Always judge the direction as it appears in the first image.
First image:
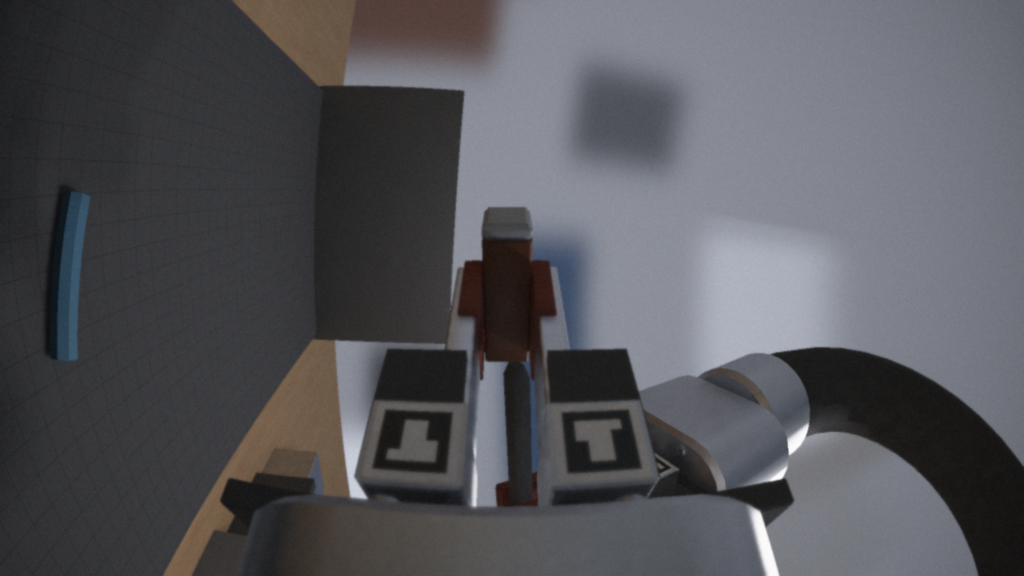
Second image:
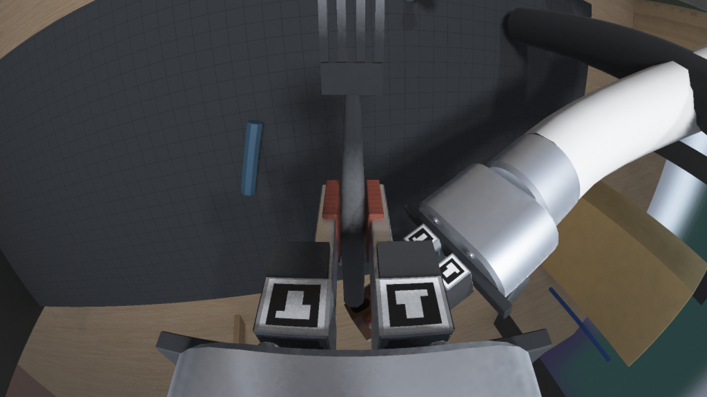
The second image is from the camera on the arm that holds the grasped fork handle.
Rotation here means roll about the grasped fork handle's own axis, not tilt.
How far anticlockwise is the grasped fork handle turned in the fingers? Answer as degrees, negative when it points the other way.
5
